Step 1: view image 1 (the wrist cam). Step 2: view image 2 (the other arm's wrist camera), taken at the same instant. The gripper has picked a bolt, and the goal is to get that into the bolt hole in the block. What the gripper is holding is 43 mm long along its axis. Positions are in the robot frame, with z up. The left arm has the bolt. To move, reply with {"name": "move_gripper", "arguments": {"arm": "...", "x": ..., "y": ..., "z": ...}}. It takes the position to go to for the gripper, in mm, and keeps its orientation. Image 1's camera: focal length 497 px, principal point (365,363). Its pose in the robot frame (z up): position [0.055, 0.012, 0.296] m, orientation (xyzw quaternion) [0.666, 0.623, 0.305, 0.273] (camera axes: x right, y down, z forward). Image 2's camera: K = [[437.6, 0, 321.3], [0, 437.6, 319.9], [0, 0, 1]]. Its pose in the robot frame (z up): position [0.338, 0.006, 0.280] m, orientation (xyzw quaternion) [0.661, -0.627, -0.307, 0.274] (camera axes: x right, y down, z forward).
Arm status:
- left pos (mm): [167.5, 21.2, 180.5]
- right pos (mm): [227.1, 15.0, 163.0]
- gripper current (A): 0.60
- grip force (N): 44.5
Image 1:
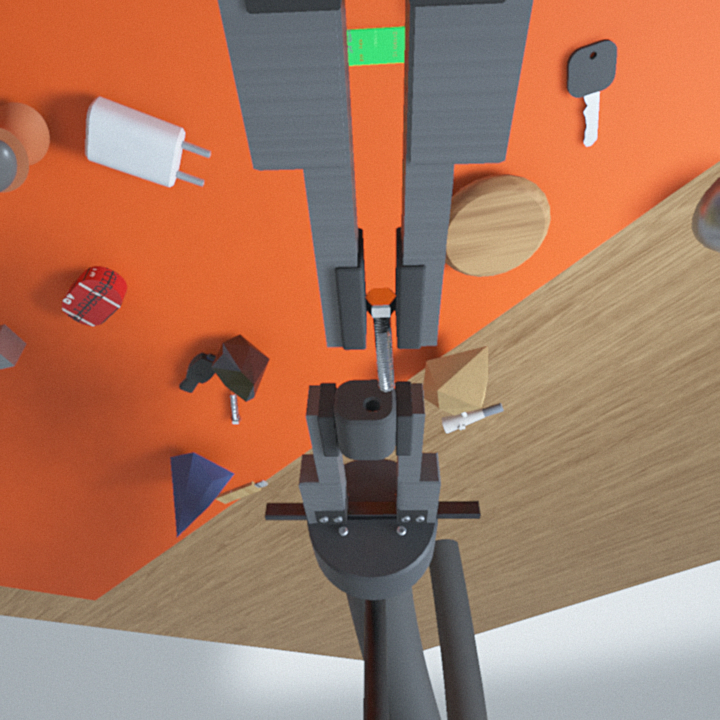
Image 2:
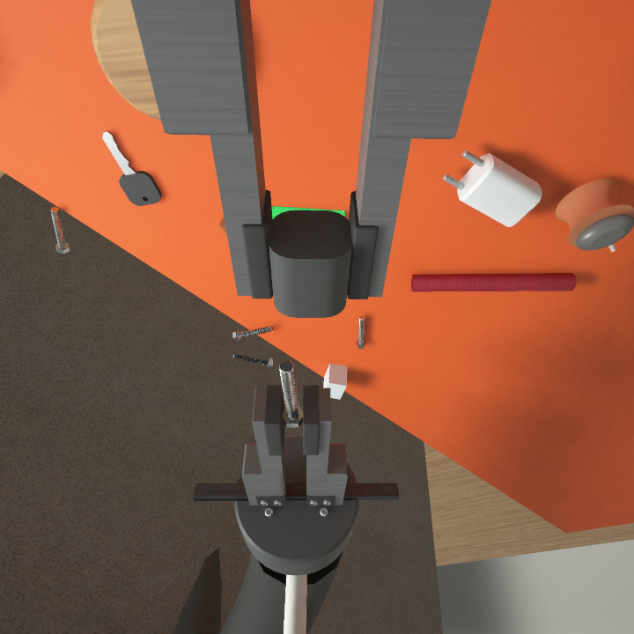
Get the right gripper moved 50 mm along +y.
{"name": "move_gripper", "arguments": {"arm": "right", "x": 227.1, "y": 65.0, "z": 163.0}}
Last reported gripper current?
0.60 A
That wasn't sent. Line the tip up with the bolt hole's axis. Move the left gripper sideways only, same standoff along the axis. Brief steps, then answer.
Now at [167.5, 21.2, 180.5]
Move by [0.1, -4.8, -11.6]
x: 167.5 + 0.1 = 167.6
y: 21.2 - 4.8 = 16.4
z: 180.5 - 11.6 = 168.9
Final answer: {"name": "move_gripper", "arguments": {"arm": "left", "x": 167.6, "y": 16.4, "z": 168.9}}
